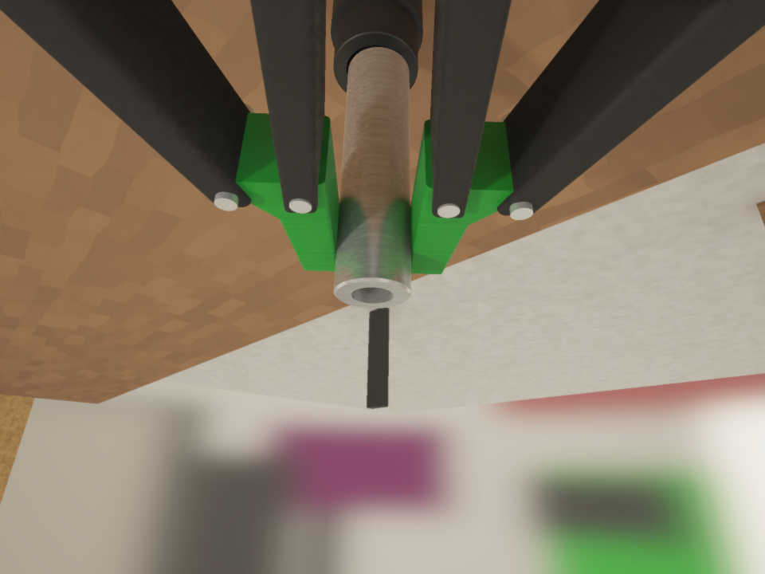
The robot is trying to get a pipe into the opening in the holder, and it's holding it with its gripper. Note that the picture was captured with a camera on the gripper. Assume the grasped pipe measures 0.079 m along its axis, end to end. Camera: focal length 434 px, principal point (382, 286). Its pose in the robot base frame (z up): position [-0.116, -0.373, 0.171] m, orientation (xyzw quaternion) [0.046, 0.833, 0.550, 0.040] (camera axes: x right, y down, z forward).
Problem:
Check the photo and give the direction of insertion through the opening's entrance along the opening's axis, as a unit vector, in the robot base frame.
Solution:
[0.00, 0.00, -1.00]
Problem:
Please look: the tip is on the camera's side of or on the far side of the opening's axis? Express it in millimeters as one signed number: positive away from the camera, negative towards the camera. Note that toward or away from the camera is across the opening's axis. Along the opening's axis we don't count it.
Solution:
-4.9
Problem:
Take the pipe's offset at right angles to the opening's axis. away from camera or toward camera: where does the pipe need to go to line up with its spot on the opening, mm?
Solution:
away from camera, 4.9 mm
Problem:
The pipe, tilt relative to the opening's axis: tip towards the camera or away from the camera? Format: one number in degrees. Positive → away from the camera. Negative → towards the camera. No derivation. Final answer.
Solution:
0
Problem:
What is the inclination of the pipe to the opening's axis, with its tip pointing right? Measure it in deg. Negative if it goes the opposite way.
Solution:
0
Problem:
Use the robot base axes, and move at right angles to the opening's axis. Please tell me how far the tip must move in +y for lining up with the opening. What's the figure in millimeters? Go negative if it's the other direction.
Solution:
4.6
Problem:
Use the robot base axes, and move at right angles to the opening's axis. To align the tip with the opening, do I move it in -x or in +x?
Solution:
+x
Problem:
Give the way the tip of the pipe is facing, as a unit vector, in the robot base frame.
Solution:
[0.00, 0.00, -1.00]
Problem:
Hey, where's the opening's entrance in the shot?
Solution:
(375, 71)
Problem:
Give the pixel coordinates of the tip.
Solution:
(378, 74)
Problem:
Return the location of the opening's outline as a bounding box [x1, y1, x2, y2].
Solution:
[346, 45, 405, 95]
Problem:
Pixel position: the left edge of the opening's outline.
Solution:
(346, 70)
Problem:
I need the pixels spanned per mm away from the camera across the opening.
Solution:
2.4
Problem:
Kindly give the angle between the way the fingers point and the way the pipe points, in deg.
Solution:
90 degrees
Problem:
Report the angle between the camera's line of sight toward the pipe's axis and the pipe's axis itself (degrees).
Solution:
41 degrees
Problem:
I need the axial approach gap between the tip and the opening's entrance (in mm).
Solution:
6.9 mm
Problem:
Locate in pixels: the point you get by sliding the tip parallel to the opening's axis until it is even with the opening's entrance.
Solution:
(379, 59)
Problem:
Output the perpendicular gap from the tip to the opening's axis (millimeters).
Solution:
5.0 mm
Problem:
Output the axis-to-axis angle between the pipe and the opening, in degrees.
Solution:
0 degrees
